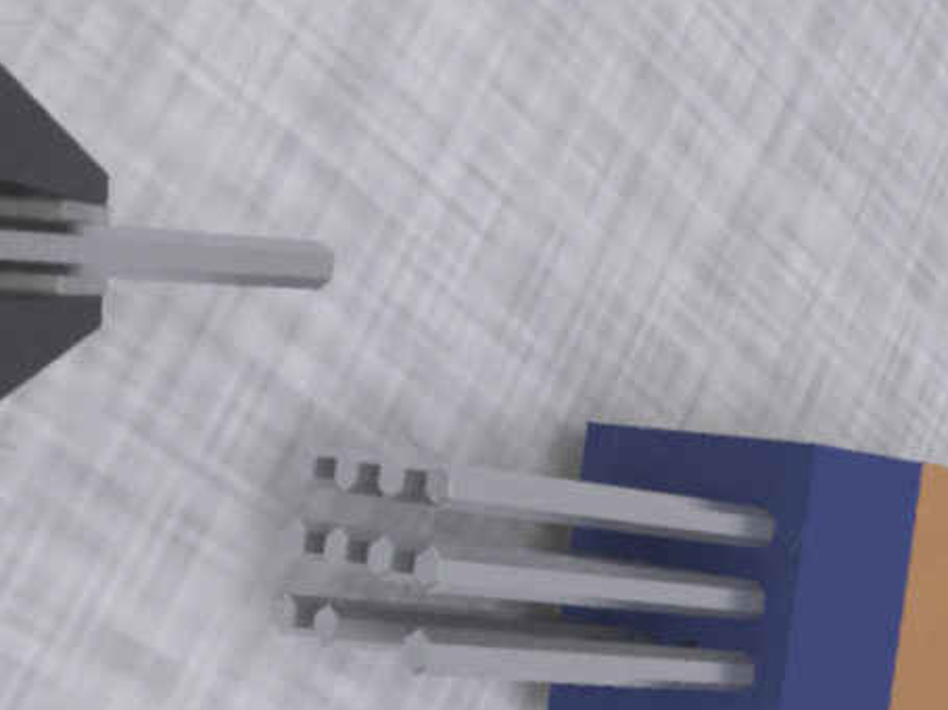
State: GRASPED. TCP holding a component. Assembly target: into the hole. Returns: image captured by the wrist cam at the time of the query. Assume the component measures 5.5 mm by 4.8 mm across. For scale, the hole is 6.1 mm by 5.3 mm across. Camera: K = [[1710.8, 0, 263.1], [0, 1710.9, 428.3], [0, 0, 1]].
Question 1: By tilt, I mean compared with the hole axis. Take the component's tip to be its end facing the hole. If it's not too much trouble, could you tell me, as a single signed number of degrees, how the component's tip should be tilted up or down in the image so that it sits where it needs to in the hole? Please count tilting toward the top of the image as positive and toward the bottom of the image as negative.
-7°
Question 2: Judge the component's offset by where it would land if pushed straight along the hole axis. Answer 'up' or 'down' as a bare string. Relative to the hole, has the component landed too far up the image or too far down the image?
up
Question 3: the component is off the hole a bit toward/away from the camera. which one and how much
toward, 7 mm
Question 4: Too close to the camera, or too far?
Too close.
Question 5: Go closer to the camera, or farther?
Farther.
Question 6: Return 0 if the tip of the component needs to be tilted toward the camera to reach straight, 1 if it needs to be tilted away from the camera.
0
